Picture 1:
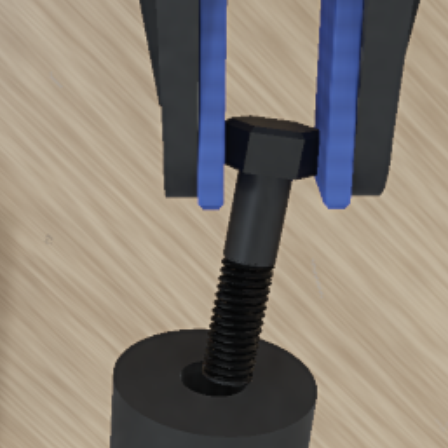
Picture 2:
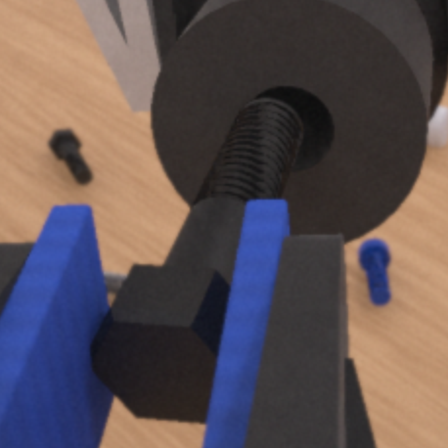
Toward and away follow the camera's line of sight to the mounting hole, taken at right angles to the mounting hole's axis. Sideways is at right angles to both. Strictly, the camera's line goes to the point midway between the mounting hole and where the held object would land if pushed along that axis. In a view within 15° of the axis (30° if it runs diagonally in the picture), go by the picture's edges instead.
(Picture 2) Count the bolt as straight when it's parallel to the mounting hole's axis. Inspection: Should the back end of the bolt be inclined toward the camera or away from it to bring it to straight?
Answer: The back end should be inclined 10° toward the camera.

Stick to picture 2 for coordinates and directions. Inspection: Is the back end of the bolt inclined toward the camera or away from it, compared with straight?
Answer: The back end is inclined 10° away from the camera.

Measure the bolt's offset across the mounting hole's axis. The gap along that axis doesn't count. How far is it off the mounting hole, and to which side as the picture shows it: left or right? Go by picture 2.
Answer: 1.2 mm to the left
